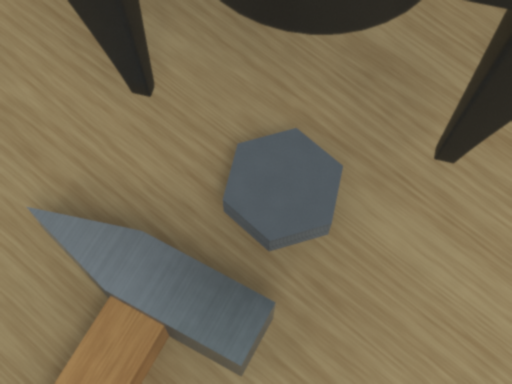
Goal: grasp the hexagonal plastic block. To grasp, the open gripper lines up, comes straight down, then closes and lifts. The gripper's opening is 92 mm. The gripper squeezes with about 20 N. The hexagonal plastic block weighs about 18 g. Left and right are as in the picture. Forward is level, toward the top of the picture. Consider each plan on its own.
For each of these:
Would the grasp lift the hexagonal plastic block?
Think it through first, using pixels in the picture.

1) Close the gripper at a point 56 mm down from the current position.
Open fingertips: [170, 164] and [399, 216]
Their height above the table: 7 mm
Way in: clear.
The fingers overlap it by 6 mm from their tips.
Width at the pads: 41 mm
Once gripped, the pads press on it head-on.
Weight: about 18 g
Center of mass: [282, 188], 1 mm horizontally from the middle of where it's gripped
The pads can hold that.
Answer: Yes

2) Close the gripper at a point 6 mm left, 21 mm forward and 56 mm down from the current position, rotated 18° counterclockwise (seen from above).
Open fingertips: [153, 149] and [380, 136]
Their height above the table: 7 mm
Way in: clear.
The fingers overlap it by 6 mm from their tips.
They only catch its edge, so the first finger pushes it aside.
Answer: No

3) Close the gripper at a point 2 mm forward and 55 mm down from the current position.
Open fingertips: [170, 158] and [398, 210]
Their height above the table: 8 mm
Way in: clear.
The fingers overlap it by 5 mm from their tips.
Width at the pads: 41 mm
Once gripped, the pads press on it head-on.
Weight: about 18 g
Center of mass: [282, 188], 2 mm horizontally from the middle of where it's gripped
The pads can hold that.
Answer: Yes

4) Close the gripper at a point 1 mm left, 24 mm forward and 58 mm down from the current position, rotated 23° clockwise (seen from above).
Open fingertips: [191, 79] and [375, 200]
Their height above the table: 5 mm
Way in: clear.
The fingers overlap it by 8 mm from their tips.
They only catch its edge, so the first finger pushes it aside.
Answer: No

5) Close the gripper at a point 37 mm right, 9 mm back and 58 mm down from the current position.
Open fingertips: [264, 187] and [497, 240]
Their height above the table: 5 mm
Way in: a finger hits the hexagonal plastic block at [254, 172].
Answer: No

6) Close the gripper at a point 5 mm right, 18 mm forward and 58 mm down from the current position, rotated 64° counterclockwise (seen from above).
Open fingertips: [221, 233] and [361, 75]
Their height above the table: 5 mm
Way in: clear.
The fingers overlap it by 7 mm from their tips.
Width at the pads: 42 mm
Once gripped, the pads press on it about 5° from head-on.
Weight: about 18 g
Center of mass: [282, 188], 7 mm horizontally from the middle of where it's gripped
The pads can hold that.
Answer: Yes
